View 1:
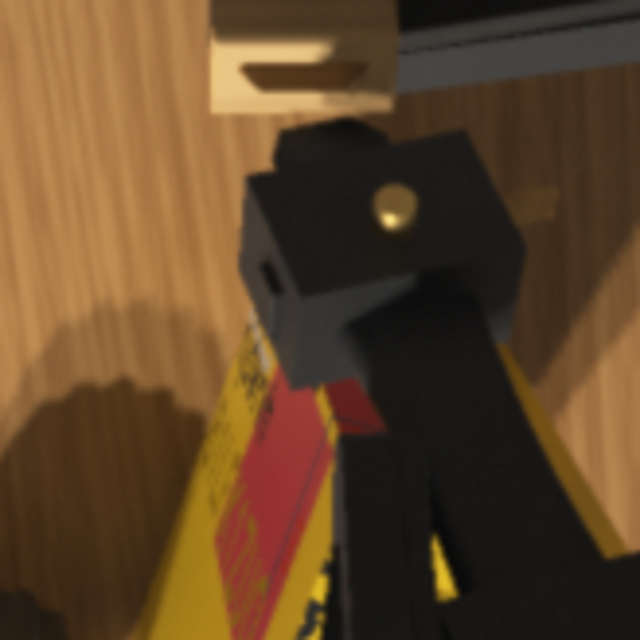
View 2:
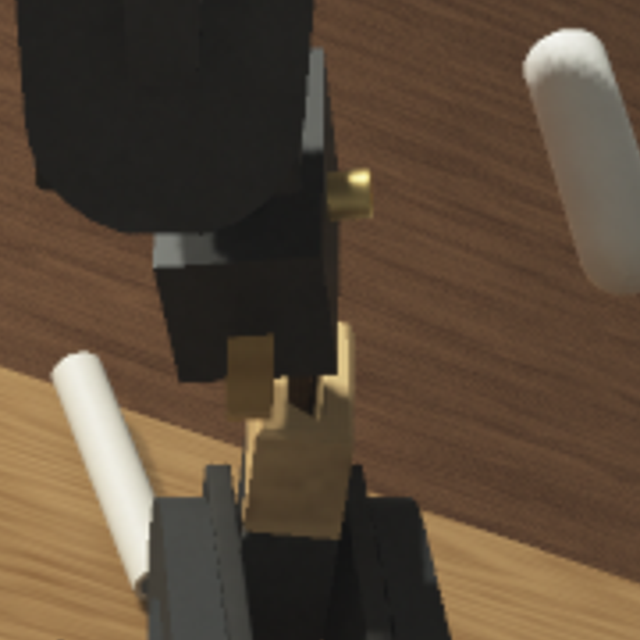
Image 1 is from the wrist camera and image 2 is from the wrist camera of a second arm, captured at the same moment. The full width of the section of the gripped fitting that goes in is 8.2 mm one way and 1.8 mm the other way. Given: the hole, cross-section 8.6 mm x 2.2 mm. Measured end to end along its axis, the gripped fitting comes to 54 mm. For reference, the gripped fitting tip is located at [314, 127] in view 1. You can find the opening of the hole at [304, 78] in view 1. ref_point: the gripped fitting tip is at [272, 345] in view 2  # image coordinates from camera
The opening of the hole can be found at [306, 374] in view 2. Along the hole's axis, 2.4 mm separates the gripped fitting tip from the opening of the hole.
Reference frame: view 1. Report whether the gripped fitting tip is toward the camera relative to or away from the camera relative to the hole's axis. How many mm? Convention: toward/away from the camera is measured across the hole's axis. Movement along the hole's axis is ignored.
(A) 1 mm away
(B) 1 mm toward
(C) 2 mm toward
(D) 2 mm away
D
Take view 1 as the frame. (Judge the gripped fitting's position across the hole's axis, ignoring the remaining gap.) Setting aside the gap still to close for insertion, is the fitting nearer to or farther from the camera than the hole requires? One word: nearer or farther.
farther
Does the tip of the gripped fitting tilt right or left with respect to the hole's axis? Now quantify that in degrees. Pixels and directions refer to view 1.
Left, 16 degrees
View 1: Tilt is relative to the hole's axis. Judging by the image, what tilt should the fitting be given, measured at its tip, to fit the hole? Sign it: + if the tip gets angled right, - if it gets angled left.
16°
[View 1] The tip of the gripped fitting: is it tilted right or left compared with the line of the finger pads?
Left
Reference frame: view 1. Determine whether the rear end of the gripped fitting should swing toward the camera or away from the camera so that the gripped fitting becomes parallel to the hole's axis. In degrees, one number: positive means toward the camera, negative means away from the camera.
+13
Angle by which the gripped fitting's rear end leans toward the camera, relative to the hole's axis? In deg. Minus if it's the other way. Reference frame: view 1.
-13
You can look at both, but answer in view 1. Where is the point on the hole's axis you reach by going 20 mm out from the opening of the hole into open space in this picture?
[316, 257]
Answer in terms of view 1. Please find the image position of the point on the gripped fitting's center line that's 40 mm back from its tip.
[543, 601]
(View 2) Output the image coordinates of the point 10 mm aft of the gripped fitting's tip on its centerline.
[255, 242]
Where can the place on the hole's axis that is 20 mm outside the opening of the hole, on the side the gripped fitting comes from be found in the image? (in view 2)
[346, 91]
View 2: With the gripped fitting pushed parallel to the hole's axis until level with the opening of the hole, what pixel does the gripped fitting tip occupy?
[268, 377]
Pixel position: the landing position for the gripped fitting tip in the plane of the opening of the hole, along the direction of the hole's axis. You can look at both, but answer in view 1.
[313, 107]
